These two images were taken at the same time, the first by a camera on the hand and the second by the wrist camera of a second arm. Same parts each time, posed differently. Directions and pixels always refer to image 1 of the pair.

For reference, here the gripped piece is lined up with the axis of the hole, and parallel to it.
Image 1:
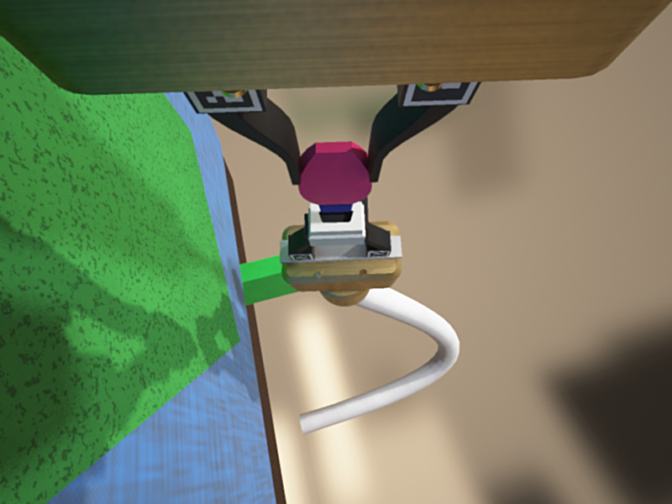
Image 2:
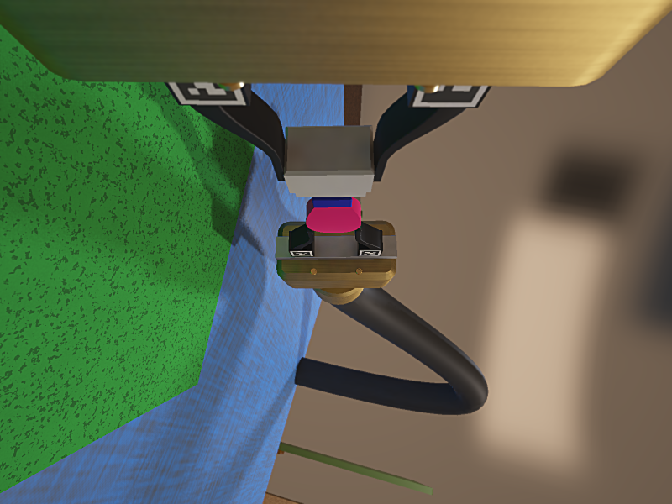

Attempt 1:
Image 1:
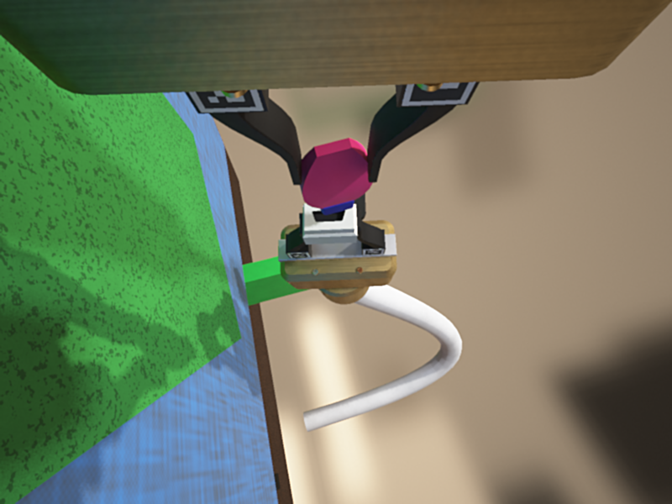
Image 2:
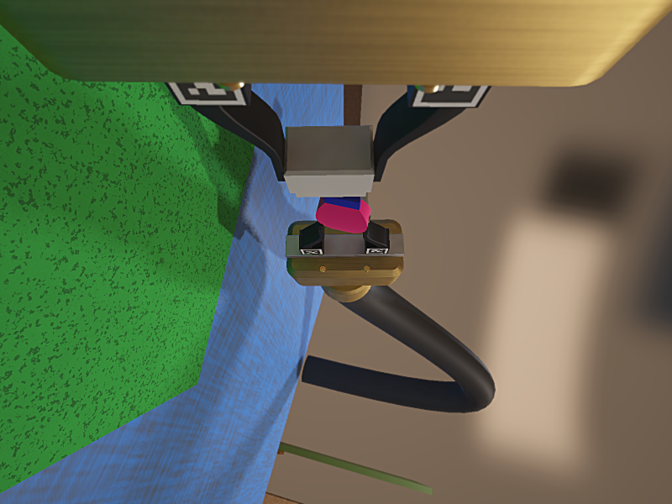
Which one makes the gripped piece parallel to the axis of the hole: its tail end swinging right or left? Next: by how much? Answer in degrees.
0°
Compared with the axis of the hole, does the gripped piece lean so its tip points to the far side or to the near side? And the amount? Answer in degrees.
0°
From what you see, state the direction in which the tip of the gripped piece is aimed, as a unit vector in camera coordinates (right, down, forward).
[0.03, 0.24, 0.97]

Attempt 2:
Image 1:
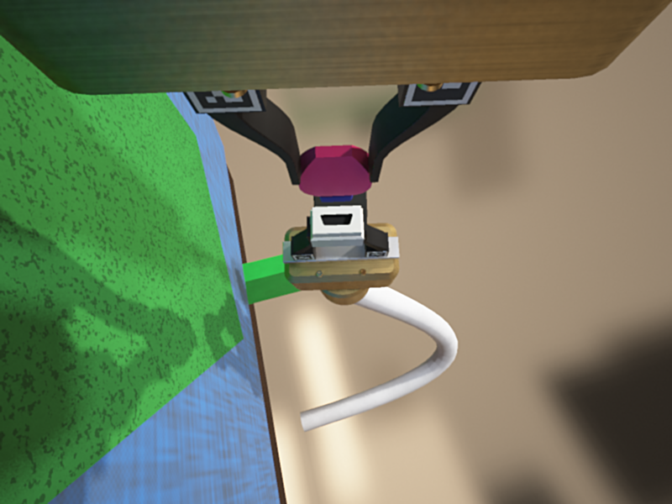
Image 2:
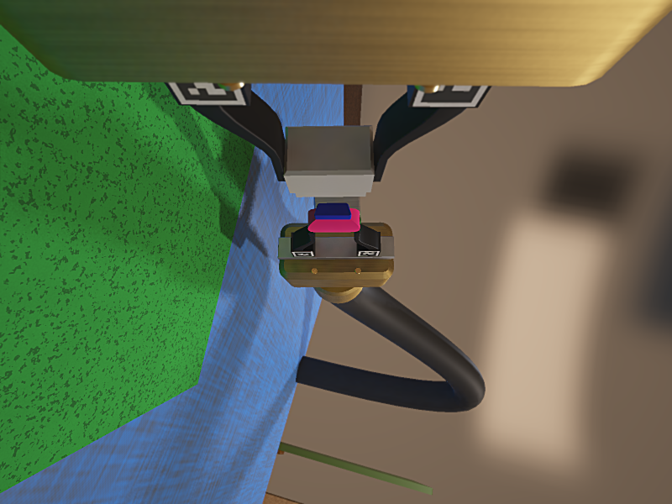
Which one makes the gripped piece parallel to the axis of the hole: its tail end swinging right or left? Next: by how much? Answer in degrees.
0°
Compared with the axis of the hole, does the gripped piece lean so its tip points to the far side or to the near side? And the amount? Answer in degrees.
7° to the far side
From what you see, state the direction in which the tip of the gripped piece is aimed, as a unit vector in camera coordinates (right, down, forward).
[0.01, 0.12, 0.99]

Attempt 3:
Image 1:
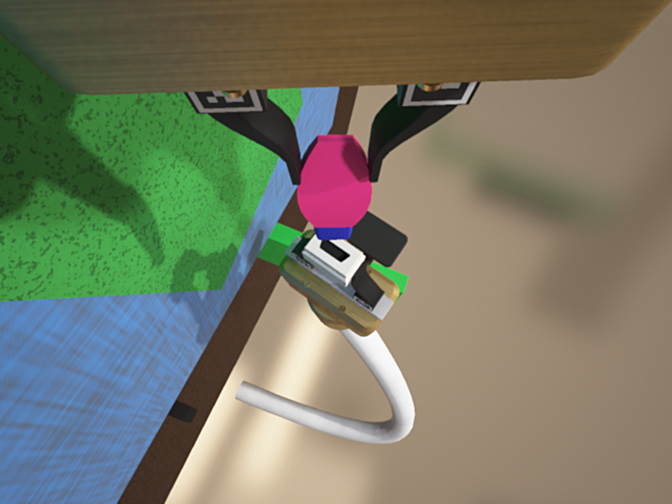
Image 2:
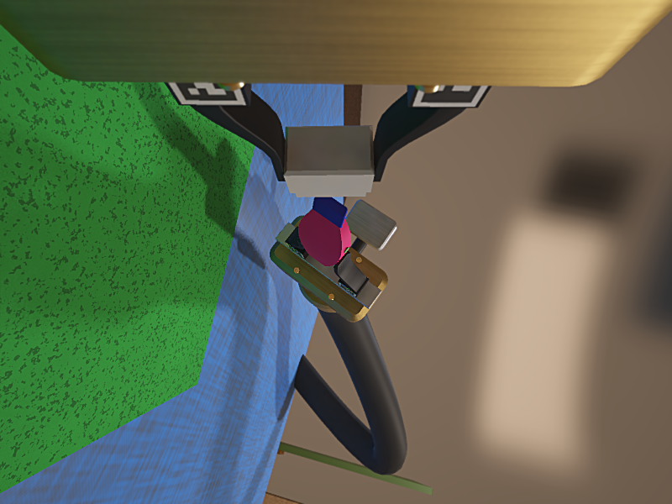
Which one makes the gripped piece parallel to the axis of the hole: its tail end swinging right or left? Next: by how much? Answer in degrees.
1° left
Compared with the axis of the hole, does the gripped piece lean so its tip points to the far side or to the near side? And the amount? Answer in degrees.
20° to the near side
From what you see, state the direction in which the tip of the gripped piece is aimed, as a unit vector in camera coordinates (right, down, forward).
[-0.02, 0.58, 0.81]

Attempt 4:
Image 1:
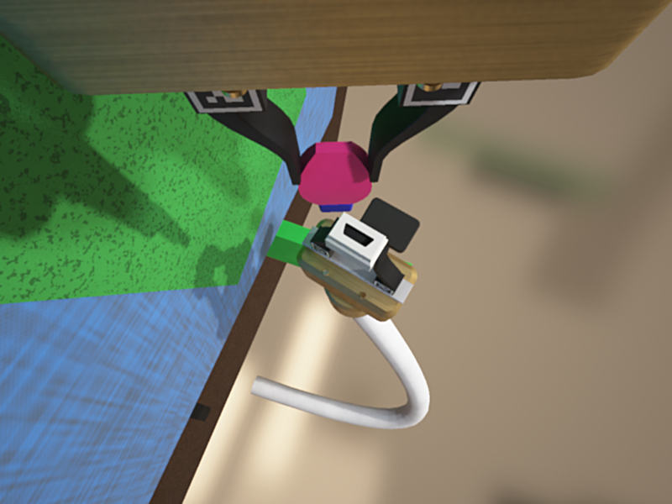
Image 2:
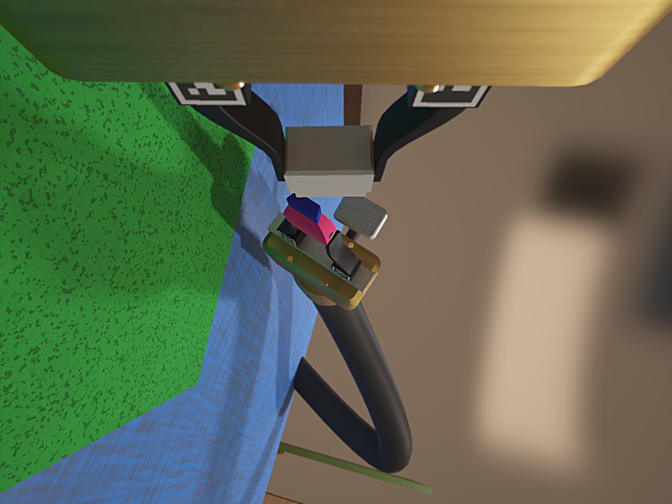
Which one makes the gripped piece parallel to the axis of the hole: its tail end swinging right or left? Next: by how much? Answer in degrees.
0°
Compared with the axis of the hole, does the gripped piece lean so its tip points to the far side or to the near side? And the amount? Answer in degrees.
0°
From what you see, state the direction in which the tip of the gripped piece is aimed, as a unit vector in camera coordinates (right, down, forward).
[0.01, 0.24, 0.97]

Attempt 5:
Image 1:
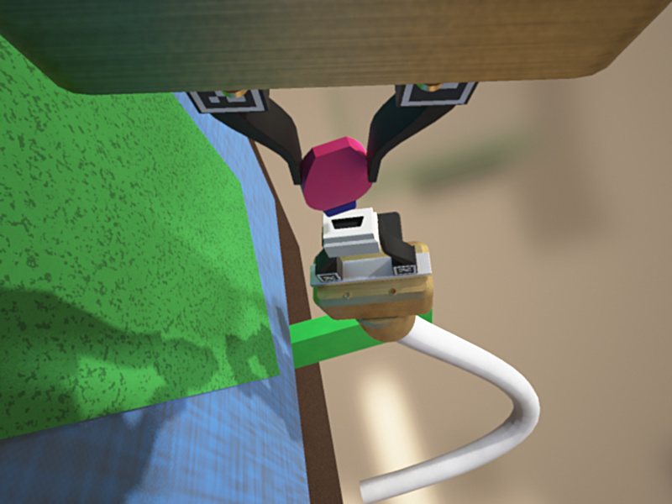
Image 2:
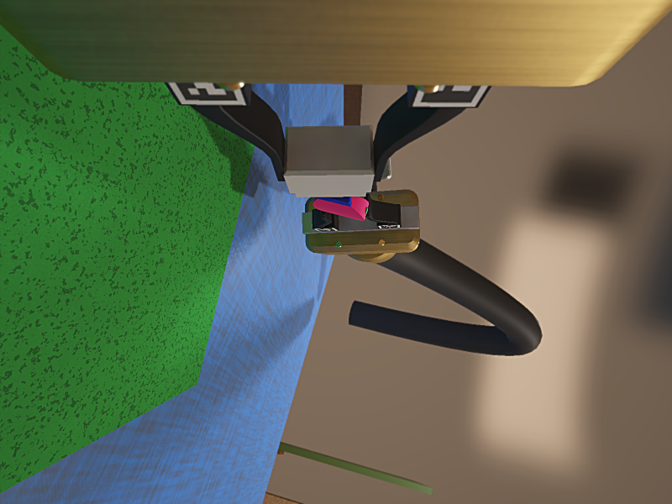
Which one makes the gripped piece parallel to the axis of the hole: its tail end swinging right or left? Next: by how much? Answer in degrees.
5° left
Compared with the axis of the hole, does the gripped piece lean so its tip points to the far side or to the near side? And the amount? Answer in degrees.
11° to the far side
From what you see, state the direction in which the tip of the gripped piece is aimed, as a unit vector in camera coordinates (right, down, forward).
[0.07, 0.26, 0.96]
